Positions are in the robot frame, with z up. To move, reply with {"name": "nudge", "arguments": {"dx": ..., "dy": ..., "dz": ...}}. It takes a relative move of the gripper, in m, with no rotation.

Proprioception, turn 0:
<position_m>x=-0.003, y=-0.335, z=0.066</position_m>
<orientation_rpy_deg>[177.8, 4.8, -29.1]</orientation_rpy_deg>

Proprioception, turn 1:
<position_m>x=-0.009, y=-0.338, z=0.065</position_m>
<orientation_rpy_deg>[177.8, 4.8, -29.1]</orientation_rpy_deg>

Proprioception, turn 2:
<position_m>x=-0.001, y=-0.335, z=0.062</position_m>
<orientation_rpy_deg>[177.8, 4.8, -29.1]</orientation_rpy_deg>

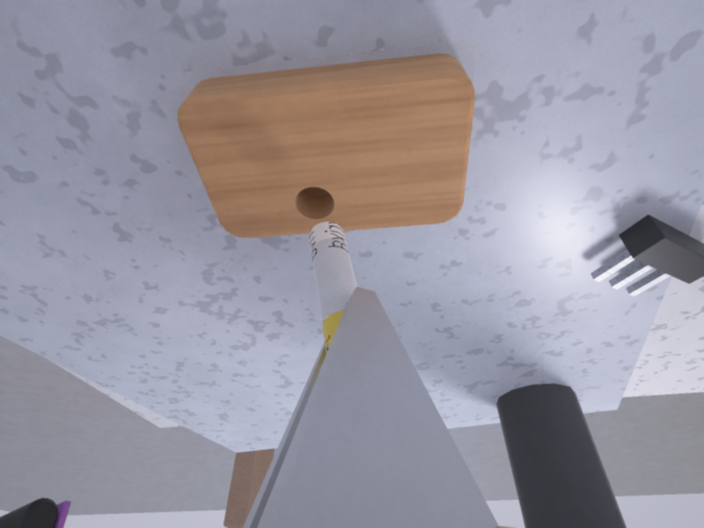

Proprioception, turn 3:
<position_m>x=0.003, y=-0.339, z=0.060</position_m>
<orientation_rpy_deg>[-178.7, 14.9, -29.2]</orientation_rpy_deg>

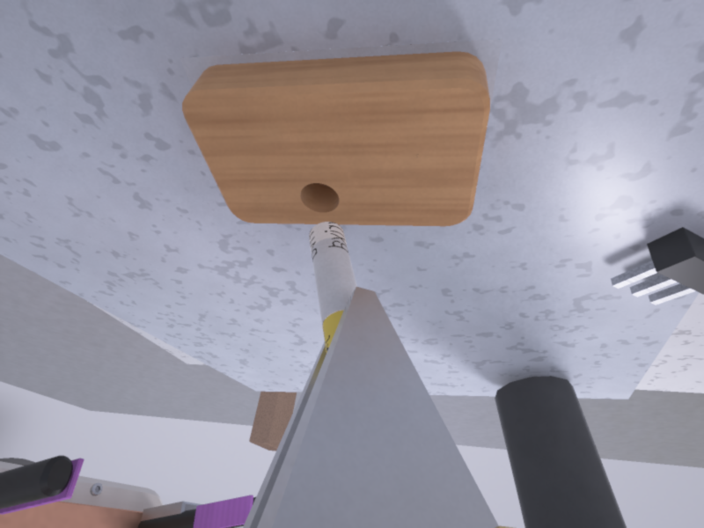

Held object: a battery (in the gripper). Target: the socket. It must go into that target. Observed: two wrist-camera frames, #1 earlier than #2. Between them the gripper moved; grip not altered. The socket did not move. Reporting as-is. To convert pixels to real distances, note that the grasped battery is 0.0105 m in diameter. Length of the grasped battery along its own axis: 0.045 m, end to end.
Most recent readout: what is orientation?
[-178.7, 14.9, -29.2]
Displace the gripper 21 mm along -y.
{"name": "nudge", "arguments": {"dx": 0.000, "dy": -0.021, "dz": 0.000}}
